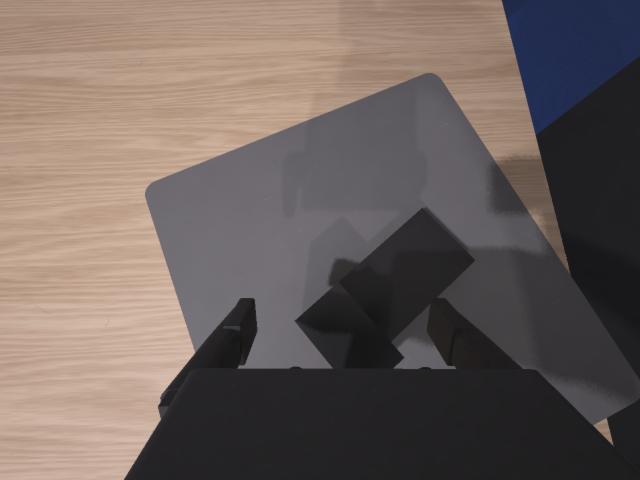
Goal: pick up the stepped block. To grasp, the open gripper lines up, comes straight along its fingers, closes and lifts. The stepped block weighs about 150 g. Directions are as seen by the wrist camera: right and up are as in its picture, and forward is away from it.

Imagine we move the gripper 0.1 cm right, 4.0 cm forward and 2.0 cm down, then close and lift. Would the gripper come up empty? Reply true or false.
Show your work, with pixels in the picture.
Open fingertips: (272, 327) and (403, 327)
Their height above the table: 3.4 cm
Way in: clear.
The fingers overlap it by 2.5 cm from their tips.
Width at the pads: 6.2 cm
Once gripped, the pads press on it head-on.
Weight: about 150 g
Center of mass: (369, 308)
The pads can hold that.
Answer: false

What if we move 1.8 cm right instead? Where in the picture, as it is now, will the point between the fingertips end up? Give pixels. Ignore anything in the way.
(378, 315)

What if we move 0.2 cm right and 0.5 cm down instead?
(345, 324)

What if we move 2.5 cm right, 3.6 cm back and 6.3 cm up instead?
(419, 170)

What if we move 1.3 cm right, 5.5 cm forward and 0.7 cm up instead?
(354, 282)
